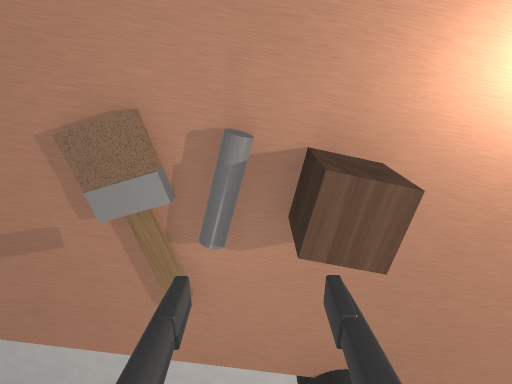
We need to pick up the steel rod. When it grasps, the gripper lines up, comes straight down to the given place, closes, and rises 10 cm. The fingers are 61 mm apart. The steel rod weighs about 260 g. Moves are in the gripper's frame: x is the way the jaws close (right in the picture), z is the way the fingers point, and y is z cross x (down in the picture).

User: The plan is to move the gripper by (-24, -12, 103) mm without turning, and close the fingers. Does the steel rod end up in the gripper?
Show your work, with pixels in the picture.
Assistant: Open fingertips: (185, 188) and (264, 187)
Their height above the table: 4 mm
Way in: clear.
The fingers overlap it by 17 mm from their tips.
Width at the pads: 25 mm
Once gripped, the pads press on it head-on.
Weight: about 260 g
Center of mass: (224, 191), 0 mm horizontally from the middle of where it's gripped
The pads can hold that.
Answer: Yes

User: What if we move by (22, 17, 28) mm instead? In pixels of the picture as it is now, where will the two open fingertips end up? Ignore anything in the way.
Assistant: (241, 281) and (349, 280)

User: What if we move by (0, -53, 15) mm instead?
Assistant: (186, 168) and (326, 167)

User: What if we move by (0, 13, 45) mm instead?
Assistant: (207, 257) and (306, 257)
